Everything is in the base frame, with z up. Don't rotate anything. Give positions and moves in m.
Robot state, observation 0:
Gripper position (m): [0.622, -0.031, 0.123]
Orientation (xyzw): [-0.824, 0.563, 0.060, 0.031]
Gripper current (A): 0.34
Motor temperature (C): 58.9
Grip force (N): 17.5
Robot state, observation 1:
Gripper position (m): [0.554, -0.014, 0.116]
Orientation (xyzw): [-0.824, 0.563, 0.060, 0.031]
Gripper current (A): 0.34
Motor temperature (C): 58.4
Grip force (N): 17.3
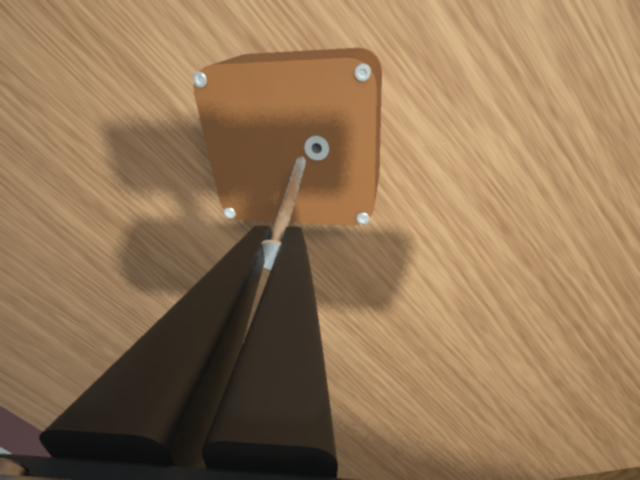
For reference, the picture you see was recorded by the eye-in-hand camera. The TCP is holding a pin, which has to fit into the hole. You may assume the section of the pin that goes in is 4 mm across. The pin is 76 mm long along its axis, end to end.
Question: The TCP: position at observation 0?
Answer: [0.622, -0.031, 0.123]
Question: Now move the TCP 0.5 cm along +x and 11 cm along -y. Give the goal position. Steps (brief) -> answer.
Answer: Now at [0.554, -0.014, 0.116]
Move by [0.005, -0.110, 0.000]
x: 0.554 + 0.005 = 0.559
y: -0.014 - 0.110 = -0.124
z: 0.116 + 0.000 = 0.116
Answer: [0.559, -0.124, 0.116]
